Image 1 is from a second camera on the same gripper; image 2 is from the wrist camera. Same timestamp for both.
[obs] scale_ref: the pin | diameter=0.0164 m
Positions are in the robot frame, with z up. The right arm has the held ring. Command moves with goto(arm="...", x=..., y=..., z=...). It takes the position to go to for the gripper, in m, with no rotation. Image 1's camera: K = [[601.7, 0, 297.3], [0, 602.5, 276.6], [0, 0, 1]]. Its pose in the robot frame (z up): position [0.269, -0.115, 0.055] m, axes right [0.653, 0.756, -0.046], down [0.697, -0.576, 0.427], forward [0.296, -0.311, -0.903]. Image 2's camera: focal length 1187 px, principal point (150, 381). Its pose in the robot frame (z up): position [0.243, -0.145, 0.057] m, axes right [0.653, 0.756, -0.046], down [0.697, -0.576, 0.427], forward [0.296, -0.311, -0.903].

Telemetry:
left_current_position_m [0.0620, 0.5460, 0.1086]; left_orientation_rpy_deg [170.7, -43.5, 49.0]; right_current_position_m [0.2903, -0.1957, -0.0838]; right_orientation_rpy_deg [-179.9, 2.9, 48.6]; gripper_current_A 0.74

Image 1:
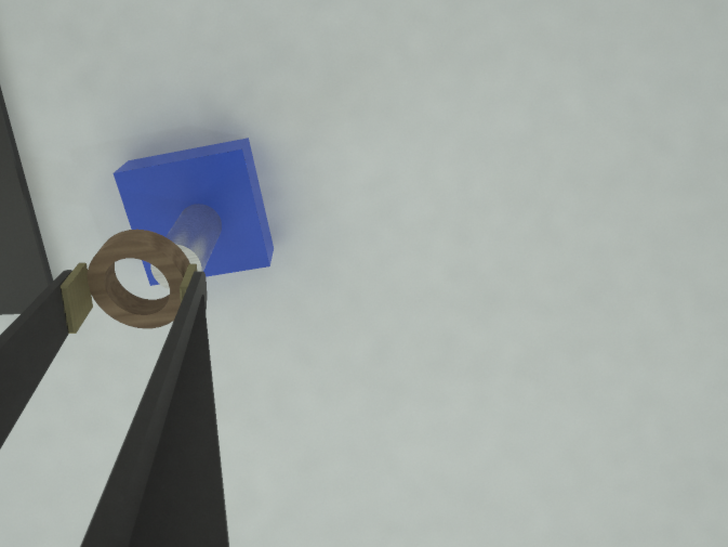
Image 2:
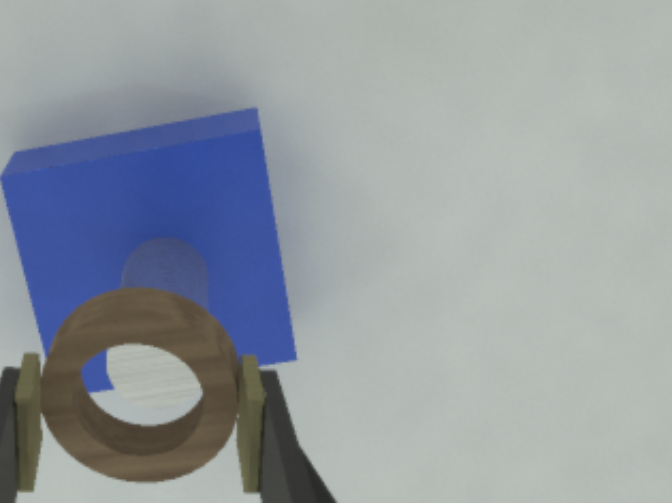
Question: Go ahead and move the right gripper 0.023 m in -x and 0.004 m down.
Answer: goto(arm="right", x=0.2673, y=-0.1957, z=-0.0878)
